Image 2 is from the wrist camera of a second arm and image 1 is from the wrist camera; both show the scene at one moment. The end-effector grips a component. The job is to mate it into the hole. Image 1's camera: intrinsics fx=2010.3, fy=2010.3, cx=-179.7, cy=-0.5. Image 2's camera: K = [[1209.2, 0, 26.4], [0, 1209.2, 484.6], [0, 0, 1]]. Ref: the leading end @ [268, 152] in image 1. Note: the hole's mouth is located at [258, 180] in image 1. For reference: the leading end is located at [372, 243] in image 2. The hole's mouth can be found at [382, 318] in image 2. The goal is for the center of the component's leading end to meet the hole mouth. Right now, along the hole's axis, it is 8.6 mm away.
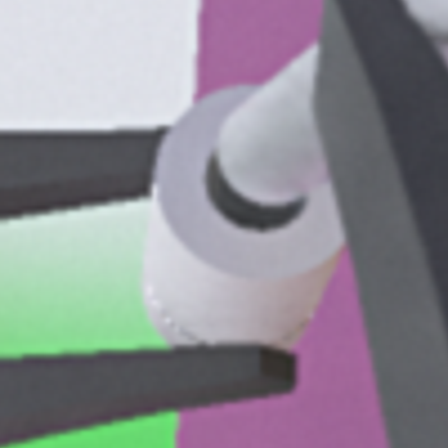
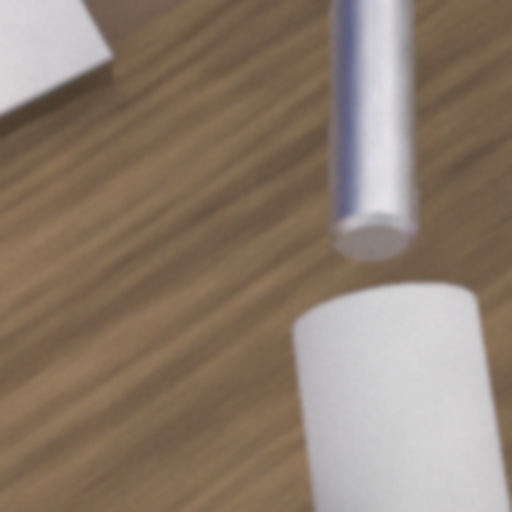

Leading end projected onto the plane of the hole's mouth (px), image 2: [383, 318]

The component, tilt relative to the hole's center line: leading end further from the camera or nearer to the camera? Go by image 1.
Further
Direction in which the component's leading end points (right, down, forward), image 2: [-0.09, 0.94, -0.34]
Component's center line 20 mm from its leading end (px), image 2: [372, 91]
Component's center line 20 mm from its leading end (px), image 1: [323, 115]
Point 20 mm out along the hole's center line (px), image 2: [357, 147]
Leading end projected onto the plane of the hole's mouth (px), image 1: [259, 181]

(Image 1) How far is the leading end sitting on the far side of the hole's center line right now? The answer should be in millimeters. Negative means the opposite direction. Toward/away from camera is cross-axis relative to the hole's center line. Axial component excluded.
-0.1
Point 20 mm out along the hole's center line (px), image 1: [279, 108]

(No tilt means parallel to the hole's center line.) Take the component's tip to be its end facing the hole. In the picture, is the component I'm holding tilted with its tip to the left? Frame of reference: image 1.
Yes

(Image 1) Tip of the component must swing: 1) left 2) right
2
